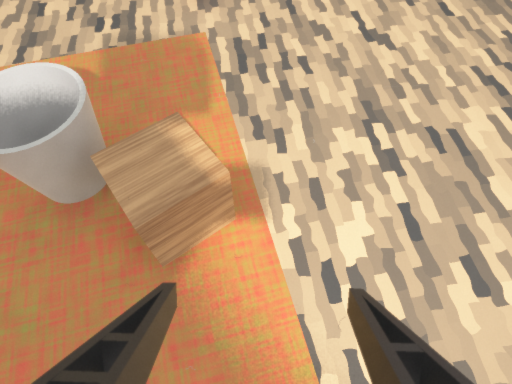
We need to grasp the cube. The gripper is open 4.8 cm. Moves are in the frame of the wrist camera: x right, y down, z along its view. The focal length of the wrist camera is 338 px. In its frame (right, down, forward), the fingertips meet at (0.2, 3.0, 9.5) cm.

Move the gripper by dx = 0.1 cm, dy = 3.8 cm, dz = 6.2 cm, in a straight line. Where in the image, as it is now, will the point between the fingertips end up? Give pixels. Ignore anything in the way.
(260, 337)

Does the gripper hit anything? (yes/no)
no
